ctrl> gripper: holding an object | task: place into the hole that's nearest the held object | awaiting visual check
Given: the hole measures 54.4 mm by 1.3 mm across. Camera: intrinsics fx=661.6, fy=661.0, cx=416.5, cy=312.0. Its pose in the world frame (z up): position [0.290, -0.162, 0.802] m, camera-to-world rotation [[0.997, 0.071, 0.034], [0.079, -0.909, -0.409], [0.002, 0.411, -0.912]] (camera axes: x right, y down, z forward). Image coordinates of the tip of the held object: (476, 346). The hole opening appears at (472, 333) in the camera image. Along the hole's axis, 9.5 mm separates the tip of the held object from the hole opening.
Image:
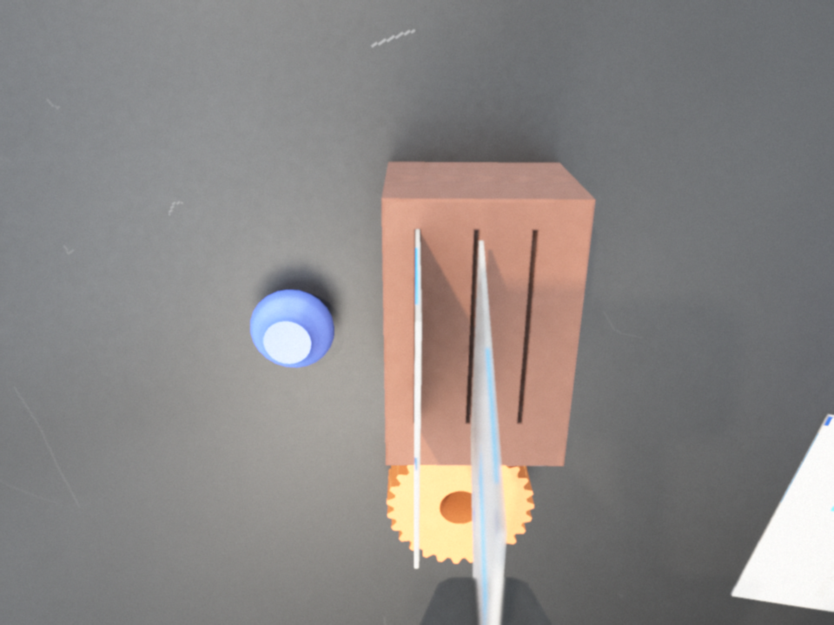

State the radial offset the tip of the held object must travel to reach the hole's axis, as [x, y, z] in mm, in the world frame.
[-0.2, -1.1, 0.0]
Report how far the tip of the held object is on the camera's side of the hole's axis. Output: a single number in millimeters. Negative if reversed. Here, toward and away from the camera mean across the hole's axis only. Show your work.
Tip at (476, 346), hole at (472, 333)
Gap along the axis ≈ 9.5 mm
Pushed straight in, it lands at (473, 329)
Its miss has a component of 3.6 px closer to the camera
Scale that way ≈ 3.54 px/mm
Offset = 3.6 / 3.54 = 1.0 mm
Answer: 1.0
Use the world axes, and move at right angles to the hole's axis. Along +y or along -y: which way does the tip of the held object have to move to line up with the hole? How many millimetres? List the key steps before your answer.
Move right ≈ -0.5 mm, along [0.96, 0.27, 0.00]
Move farther from the camera ≈ 1.0 mm, along [0.27, -0.96, 0.00]
y: -0.5 × 0.27 + 1.0 × -0.96 = -1.1 mm
Answer: 1.1 mm -y
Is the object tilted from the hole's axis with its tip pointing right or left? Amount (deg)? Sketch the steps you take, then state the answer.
Tip at (476, 346)
50 mm back along its center line: (482, 491)
If it were straight, that would be at (501, 480)
The difference has a component of 20.6 px left
At about 5.84 px/mm, that's 20.6 / 5.84 = 3.5 mm
Its back end leans asin(3.5 / 50) = 4° that way, so its tip points right
Answer: 4° right
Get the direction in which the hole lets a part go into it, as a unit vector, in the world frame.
[0.00, 0.00, -1.00]
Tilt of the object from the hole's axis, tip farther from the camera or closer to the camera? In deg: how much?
2° closer
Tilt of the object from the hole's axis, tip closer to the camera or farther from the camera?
closer
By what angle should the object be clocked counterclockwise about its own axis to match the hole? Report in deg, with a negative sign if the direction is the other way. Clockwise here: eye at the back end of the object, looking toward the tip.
0
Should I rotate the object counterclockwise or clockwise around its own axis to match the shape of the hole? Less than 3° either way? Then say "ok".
ok
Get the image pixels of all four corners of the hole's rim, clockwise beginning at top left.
(473, 234), (479, 234), (470, 420), (465, 420)
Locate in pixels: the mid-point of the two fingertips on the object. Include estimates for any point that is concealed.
(482, 581)
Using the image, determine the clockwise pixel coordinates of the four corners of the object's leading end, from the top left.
(478, 246), (483, 246), (474, 432), (470, 432)
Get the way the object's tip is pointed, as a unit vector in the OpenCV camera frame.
[0.06, -0.46, 0.89]
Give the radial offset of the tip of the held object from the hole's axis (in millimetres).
1.1
